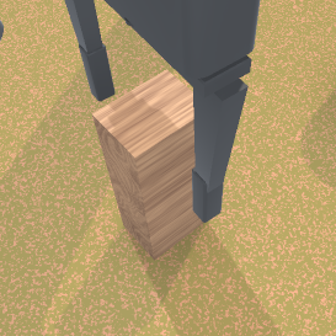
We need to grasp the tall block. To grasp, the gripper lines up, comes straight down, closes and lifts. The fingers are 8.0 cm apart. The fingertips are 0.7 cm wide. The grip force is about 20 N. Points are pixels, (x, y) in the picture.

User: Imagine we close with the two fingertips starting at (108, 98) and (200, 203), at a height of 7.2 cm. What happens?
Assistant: It's held firmly, and lifts cleanly.
